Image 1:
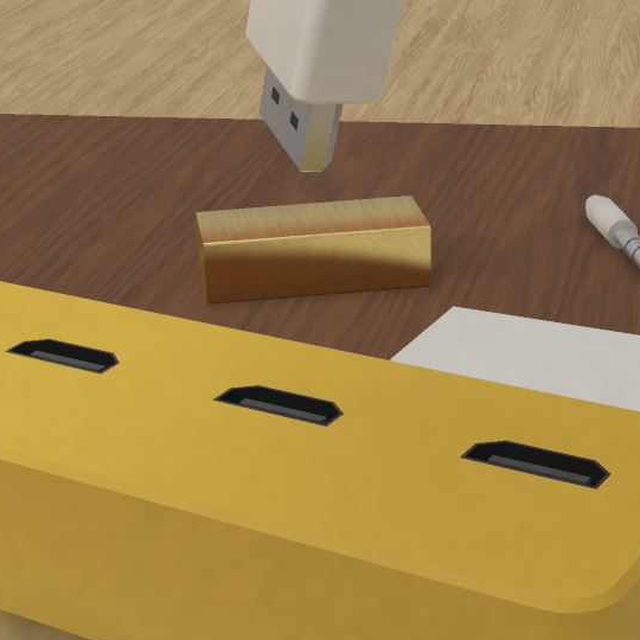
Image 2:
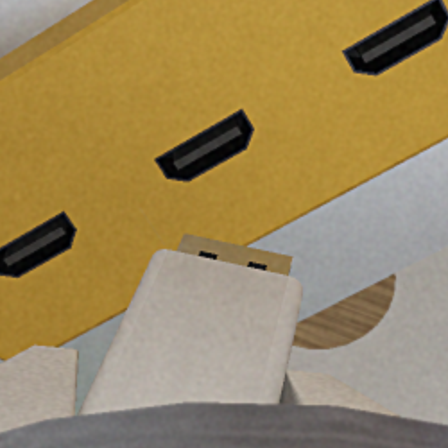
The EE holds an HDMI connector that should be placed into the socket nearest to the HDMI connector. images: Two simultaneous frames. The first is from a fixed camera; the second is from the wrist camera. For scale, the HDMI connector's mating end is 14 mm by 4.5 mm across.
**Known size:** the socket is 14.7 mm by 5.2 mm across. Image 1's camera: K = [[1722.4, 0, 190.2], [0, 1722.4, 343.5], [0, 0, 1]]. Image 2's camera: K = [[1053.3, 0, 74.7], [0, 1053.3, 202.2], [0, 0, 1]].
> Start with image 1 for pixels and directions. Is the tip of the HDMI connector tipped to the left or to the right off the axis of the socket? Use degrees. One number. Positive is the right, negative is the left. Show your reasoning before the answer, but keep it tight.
Tip at (297, 142)
10 mm back along its center line: (312, 60)
If it were straight, that would be at (294, 54)
The difference has a component of 18.4 px to the right
At about 9.18 px/mm, that's 18.4 / 9.18 = 2.0 mm
Its tail end leans asin(2.0 / 10) = 12° that way, so its tip points to the left
Answer: -12
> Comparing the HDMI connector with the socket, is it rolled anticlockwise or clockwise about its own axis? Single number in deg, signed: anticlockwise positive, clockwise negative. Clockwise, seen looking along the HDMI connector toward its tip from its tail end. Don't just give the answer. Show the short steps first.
Across its tip, its midline runs from (278, 142) to (315, 142)
Matched to the socket, that would run from (286, 148) to (307, 136)
So it's rolled about 38° clockwise
Answer: -38
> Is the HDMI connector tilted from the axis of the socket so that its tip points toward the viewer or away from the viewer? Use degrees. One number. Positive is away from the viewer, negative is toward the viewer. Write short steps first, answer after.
If it were straight, the HDMI connector would be seen about 74° from end-on
It's seen about 65° from end-on
Its tail end leans 74 - 65 = 9° toward the viewer, so its tip points away from the viewer
Answer: 9
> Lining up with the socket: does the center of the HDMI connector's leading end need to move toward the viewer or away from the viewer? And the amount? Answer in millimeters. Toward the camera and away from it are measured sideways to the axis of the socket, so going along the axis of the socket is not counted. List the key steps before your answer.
Image 1: tip at (297, 142), socket at (282, 403)
Image 2: tip at (235, 258), socket at (207, 149)
Let g be the gap along the axis, d the offset away from image 1's camera, and s the offset to the right in image 1
s ≈ 2.8 mm
In image 1 it looks 29.0 mm out along the axis: 0.91 g + 0.42 d = 29.0
In image 2 it looks 1.4 mm across the axis (right is positive): 0.81 d - 0.59 s = 1.4
Solving: g = 30.1 mm, d = 3.8 mm
Answer: 3.8 mm toward
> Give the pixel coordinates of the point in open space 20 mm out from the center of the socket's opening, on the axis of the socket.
(275, 241)
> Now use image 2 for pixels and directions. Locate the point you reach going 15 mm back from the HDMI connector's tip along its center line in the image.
(213, 323)
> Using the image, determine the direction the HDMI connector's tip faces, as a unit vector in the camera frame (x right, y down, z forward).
[0.30, -0.46, 0.84]
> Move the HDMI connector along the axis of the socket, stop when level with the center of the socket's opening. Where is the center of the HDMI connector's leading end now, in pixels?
(220, 175)
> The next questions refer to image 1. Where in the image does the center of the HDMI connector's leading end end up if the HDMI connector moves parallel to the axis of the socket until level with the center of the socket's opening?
(305, 389)
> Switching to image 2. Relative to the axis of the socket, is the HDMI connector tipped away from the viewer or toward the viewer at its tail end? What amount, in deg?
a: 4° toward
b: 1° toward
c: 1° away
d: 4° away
d
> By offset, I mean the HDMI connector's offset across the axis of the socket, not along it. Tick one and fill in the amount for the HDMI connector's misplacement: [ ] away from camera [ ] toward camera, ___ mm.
Away from camera, 4.5 mm
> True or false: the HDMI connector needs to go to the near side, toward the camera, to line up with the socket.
True
